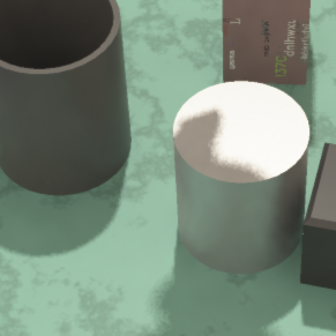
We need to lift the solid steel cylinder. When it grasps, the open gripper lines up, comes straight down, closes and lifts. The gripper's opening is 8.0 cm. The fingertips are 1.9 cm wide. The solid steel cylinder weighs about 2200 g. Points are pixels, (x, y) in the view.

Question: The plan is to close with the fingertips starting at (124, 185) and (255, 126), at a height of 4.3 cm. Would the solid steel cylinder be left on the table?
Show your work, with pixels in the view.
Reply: Way in: a finger hits the solid steel cylinder at (272, 86).
Answer: Yes.
